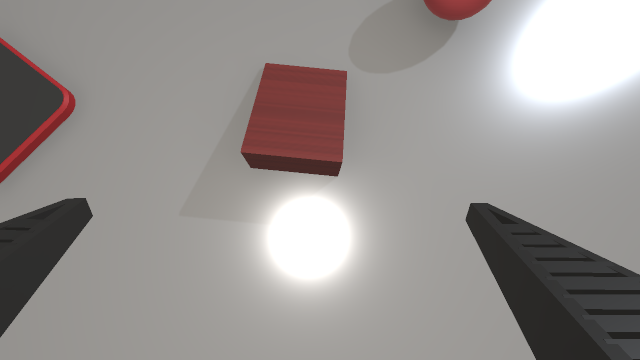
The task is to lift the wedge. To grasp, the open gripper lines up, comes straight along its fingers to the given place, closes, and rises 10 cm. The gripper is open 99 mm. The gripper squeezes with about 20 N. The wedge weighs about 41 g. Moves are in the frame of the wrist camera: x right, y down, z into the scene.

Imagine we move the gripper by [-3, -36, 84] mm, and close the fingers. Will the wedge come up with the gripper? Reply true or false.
true
